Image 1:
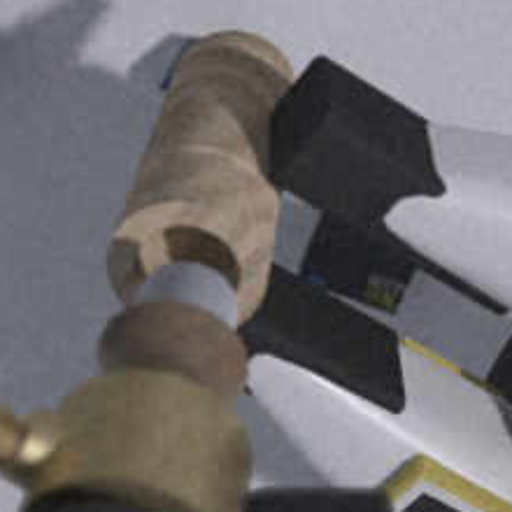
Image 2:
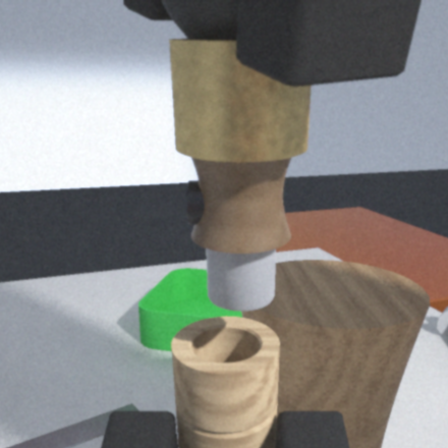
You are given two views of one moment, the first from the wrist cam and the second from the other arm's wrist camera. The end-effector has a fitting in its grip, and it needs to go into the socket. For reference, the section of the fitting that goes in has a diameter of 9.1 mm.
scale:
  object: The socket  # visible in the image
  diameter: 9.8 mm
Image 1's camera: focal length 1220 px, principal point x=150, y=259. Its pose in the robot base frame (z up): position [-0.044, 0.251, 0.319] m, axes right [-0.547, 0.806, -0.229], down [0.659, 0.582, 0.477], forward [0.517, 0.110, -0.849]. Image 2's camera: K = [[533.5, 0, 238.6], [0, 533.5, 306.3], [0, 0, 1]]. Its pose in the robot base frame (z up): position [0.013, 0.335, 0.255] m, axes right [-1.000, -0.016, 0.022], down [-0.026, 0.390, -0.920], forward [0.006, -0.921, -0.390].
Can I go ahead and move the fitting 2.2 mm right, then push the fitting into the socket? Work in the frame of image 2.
Not yet. That move goes the wrong way. Shift the fitting 2.2 mm left. Then guide it straight in.
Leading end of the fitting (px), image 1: x=187, y=302
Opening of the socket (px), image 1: x=186, y=272
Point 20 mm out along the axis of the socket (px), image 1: x=150, y=407
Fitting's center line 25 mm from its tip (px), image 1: x=137, y=500
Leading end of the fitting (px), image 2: x=241, y=296
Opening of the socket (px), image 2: x=225, y=342
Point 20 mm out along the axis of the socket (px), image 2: x=223, y=206
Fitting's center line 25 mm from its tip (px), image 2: x=241, y=100
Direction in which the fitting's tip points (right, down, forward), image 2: [0.00, 0.88, 0.47]
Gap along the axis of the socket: 7.4 mm
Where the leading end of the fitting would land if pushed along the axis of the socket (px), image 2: x=240, y=342
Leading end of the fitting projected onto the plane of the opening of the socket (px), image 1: x=199, y=257
